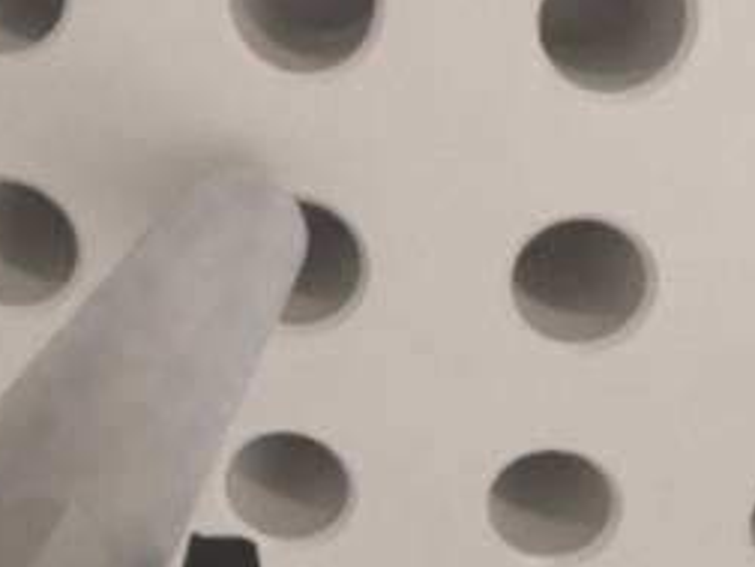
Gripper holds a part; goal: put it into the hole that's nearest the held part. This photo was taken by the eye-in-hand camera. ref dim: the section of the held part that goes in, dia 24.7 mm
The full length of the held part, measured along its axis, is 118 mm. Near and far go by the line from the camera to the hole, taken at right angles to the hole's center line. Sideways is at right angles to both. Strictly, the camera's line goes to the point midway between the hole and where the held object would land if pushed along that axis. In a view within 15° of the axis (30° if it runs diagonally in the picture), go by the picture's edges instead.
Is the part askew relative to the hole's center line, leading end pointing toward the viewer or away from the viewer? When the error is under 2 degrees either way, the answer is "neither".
neither

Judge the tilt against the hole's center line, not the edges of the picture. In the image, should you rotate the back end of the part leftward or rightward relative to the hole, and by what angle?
Rightward, 3°

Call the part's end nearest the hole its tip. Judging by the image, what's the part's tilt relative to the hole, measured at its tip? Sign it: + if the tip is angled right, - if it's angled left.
3°

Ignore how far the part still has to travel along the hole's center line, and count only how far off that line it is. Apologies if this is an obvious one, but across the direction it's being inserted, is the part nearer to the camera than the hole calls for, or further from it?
nearer

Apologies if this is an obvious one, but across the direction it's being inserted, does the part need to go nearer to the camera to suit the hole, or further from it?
further
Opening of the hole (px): (292, 267)
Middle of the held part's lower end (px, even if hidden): (239, 231)
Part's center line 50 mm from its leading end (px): (155, 363)
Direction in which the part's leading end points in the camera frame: [0.09, -0.33, 0.94]
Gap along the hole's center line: 0.93 cm
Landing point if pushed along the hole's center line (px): (247, 213)
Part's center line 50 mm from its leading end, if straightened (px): (177, 363)
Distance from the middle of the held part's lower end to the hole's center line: 1.32 cm
